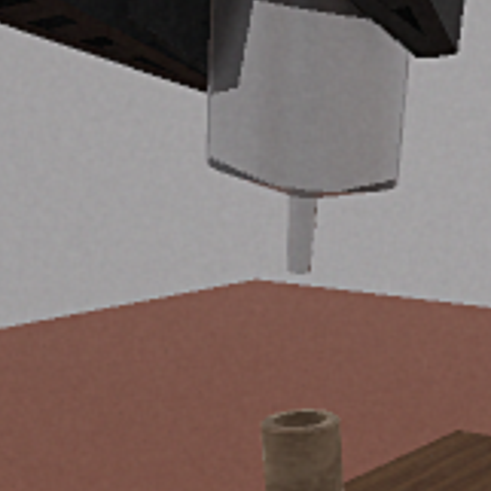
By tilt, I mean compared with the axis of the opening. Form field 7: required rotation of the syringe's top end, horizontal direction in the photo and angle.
Left, 7°

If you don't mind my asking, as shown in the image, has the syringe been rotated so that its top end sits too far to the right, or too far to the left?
Its top end sits 7° too far to the right.

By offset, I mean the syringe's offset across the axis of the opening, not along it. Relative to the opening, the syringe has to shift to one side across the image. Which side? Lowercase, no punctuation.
left

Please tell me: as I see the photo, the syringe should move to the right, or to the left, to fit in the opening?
To the left

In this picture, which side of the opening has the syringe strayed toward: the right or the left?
It has strayed toward the right.

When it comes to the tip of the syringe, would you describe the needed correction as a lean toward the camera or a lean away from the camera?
Toward

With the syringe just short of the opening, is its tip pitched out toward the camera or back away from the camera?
Back away from the camera

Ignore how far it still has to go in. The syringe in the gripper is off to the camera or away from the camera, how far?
To the camera, 5.0 mm.

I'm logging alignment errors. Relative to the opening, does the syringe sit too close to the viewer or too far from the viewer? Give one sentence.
It sits too close to the viewer.

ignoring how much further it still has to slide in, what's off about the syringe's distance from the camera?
it's too close
